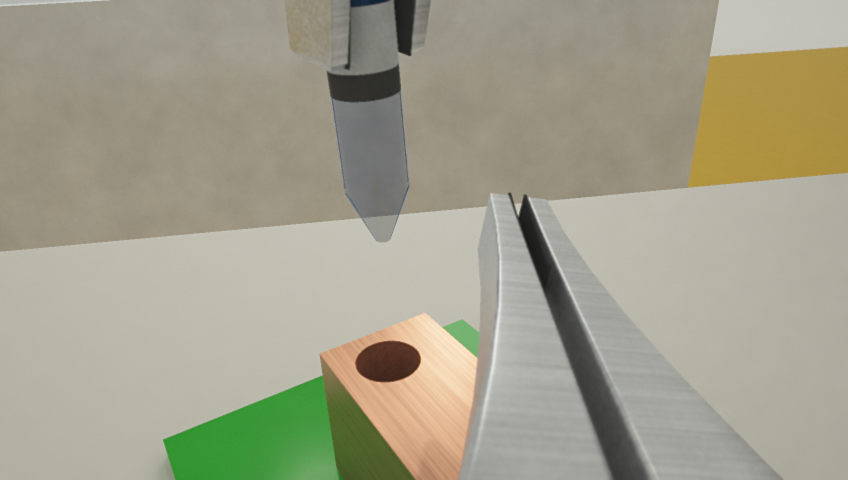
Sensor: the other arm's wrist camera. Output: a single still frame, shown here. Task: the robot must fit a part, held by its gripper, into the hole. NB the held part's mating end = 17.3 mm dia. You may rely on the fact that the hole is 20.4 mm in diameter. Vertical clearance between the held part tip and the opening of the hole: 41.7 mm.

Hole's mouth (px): (388, 360)
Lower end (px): (383, 238)
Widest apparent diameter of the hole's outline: 66 px
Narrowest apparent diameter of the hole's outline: 41 px
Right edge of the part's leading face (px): (390, 237)
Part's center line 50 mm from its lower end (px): (361, 56)
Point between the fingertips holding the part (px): (359, 54)
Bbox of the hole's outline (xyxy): [355, 340, 421, 382]
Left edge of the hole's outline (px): (355, 363)
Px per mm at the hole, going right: 3.2
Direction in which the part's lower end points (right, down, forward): [0.07, 0.87, 0.50]
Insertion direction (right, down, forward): [0.04, 0.89, 0.46]
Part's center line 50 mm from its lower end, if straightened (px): (368, 54)
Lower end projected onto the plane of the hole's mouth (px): (392, 358)
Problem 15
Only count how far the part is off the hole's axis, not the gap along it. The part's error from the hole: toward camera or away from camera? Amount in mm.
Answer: Away from camera, 1 mm.
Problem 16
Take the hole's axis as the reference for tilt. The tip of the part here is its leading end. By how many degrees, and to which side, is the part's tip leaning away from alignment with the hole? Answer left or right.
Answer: 2 degrees, right
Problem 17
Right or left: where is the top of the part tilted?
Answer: left
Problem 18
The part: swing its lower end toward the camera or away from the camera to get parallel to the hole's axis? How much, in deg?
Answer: Toward, 2°
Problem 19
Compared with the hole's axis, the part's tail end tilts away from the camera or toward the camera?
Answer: Toward
